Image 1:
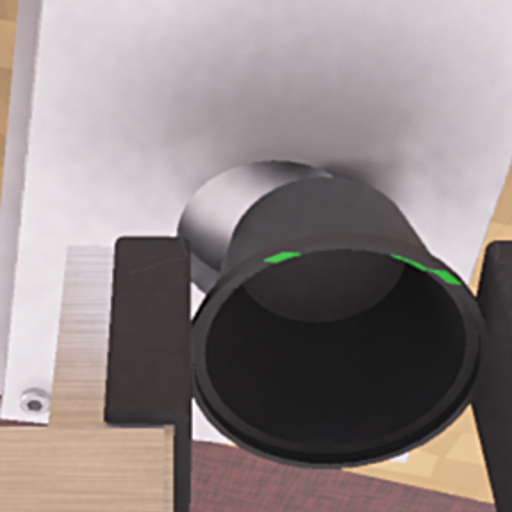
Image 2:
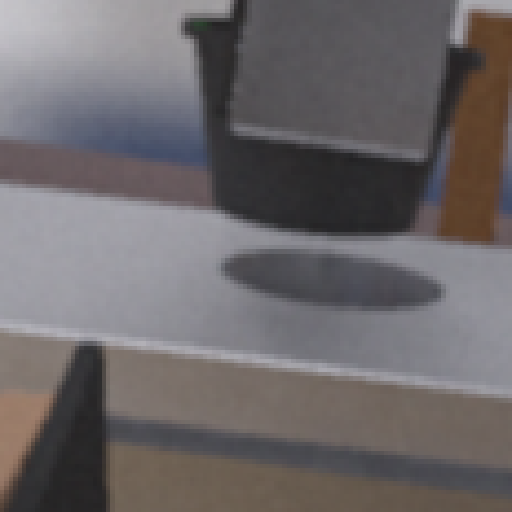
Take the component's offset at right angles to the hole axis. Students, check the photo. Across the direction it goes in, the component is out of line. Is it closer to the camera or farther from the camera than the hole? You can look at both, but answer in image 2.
Farther

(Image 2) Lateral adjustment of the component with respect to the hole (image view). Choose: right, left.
Right
